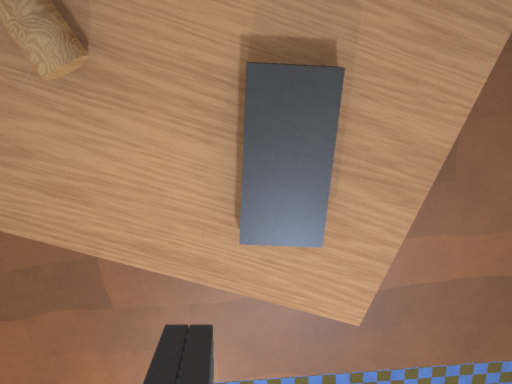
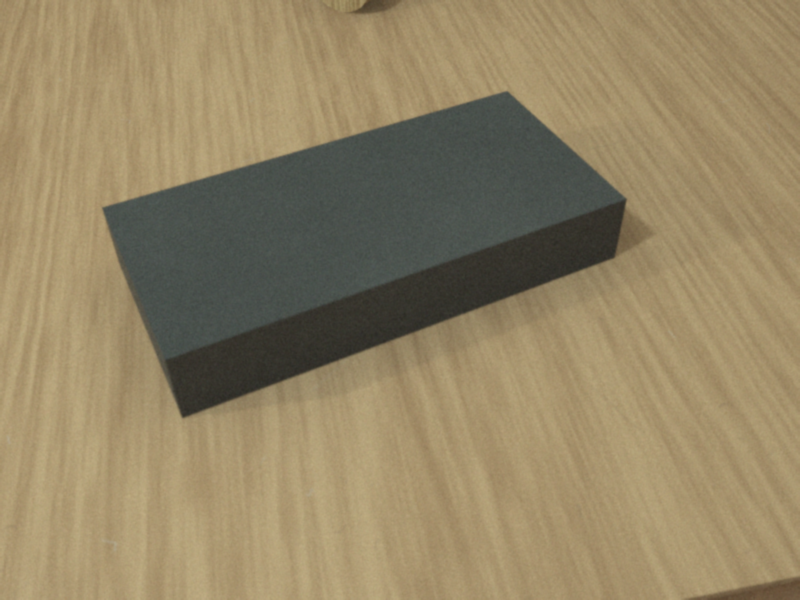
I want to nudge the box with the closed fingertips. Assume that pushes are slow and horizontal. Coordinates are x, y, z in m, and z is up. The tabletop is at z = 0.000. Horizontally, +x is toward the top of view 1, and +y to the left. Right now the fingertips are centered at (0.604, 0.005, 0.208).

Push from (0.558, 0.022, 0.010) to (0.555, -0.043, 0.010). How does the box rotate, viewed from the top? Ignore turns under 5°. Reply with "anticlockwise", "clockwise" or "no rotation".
anticlockwise
